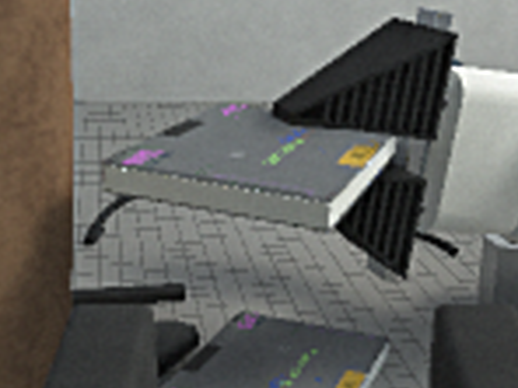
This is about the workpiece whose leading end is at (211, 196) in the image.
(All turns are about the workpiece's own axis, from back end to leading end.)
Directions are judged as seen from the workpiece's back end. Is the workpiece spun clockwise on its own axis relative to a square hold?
yes
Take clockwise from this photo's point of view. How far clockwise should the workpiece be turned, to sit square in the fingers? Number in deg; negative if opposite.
4
